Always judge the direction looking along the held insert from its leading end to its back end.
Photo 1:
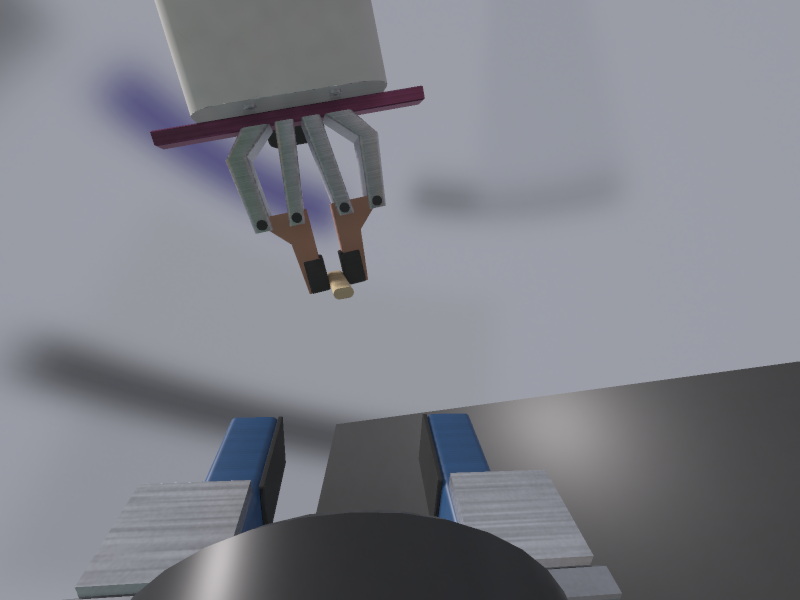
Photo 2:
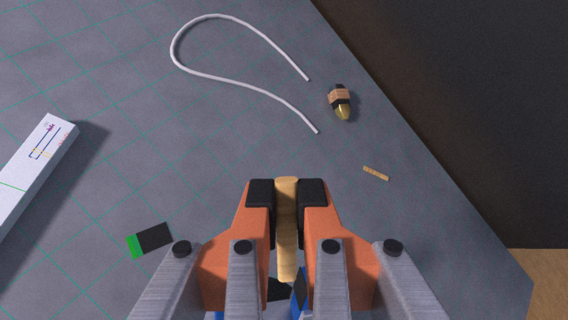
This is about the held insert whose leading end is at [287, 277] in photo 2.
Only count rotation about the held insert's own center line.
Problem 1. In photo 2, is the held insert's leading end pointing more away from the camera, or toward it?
away
